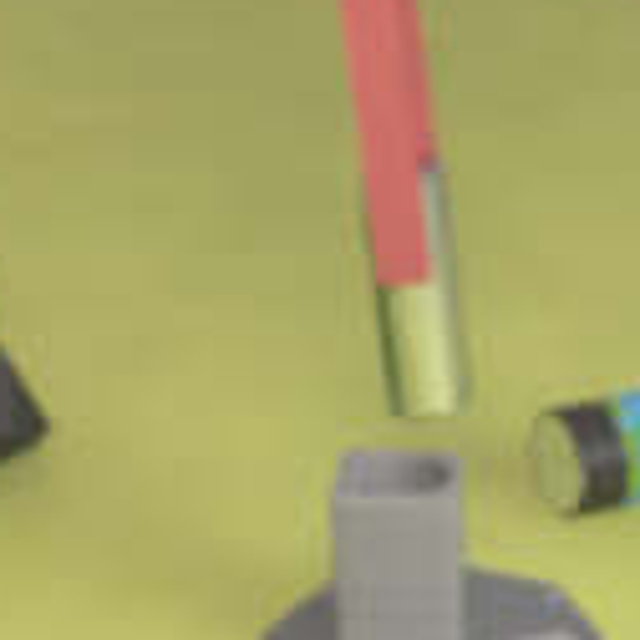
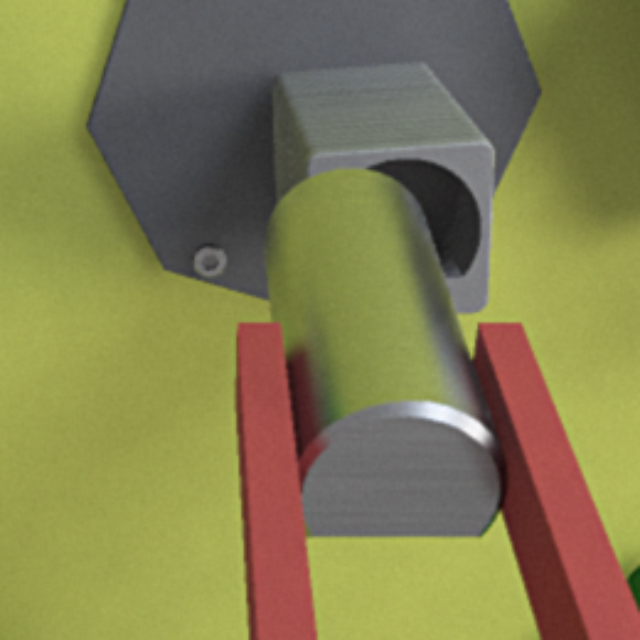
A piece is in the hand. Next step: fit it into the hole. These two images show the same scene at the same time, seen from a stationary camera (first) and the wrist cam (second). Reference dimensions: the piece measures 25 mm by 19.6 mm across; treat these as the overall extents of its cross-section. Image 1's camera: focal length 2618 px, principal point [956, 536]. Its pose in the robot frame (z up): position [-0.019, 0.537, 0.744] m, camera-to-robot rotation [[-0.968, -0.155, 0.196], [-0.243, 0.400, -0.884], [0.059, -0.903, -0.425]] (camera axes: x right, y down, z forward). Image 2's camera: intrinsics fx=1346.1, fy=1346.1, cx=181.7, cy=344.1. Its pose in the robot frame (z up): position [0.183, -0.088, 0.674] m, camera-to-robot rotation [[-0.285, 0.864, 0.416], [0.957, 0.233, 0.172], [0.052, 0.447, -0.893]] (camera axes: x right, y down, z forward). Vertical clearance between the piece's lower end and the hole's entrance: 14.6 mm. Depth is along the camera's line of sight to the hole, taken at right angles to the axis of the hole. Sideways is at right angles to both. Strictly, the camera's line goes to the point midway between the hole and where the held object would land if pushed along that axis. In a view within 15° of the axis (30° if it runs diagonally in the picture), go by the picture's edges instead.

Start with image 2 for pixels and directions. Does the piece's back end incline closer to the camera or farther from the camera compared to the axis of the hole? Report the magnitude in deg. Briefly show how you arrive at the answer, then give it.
Tip at [344, 239]
50 mm back along its center line: [386, 433]
If it were straight, that would be at [411, 396]
The difference has a component of 24.7 px farther from the camera
At about 7.09 px/mm, that's 24.7 / 7.09 = 3.5 mm
Its back end leans asin(3.5 / 50) = 4° that way, so its tip points closer to the camera
So: farther, 4°

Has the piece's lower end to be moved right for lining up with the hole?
yes

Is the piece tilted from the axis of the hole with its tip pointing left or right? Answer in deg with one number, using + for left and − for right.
-5

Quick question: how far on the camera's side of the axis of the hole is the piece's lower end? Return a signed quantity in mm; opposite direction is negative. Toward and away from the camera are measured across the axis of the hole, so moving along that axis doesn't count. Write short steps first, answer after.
Image 2: tip at [344, 239], hole at [400, 236]
Image 1: tip at [425, 403], hole at [397, 474]
Let g be the gap along the axis, d the offset away from image 2's camera, and s the offset to the right in image 2
s ≈ -8.0 mm
In image 2 it looks -3.6 mm out along the axis: 0.42 g + 0.91 d + 0.04 s = -3.6
In image 1 it looks 17.7 mm out along the axis: 0.91 g - 0.12 d - 0.39 s = 17.7
Solving: g = 14.7 mm, d = -10.4 mm
So: 10.4
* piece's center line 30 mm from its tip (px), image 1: [410, 290]
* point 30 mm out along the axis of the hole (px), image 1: [393, 363]
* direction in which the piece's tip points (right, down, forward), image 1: [0.05, 0.92, 0.38]
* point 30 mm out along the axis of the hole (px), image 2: [440, 314]
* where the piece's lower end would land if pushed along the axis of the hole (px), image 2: [330, 205]
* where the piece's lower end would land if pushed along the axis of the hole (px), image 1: [426, 456]
